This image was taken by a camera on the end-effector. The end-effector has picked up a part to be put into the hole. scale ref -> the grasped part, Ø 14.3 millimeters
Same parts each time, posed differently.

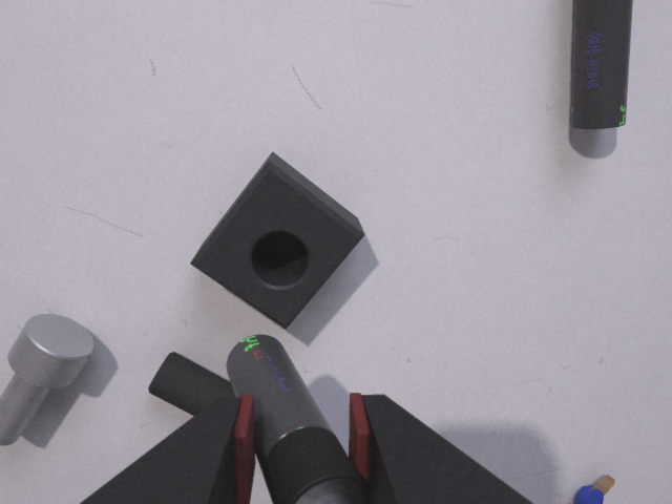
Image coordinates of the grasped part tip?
[256, 361]
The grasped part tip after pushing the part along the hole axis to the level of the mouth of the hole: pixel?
[264, 313]

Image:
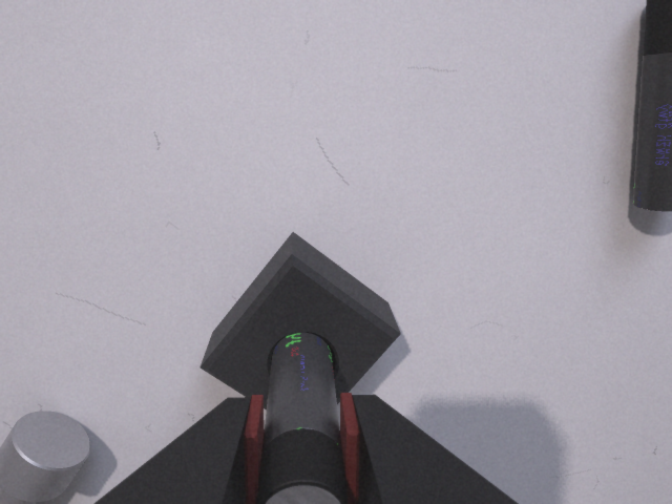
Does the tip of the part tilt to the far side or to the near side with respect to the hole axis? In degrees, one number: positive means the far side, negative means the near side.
0
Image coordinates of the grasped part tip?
[301, 358]
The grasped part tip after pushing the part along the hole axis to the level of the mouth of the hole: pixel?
[301, 358]
